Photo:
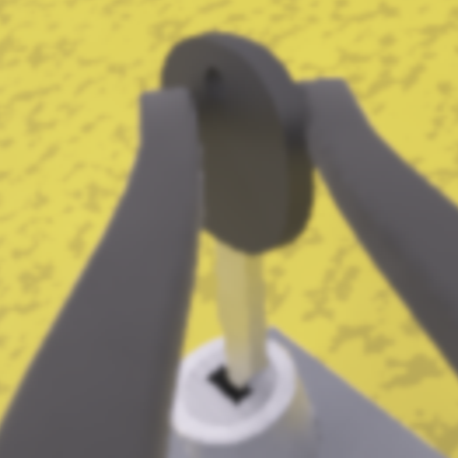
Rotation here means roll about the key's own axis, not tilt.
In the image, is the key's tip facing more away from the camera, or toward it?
Away
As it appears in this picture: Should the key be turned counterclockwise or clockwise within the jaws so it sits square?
Clockwise
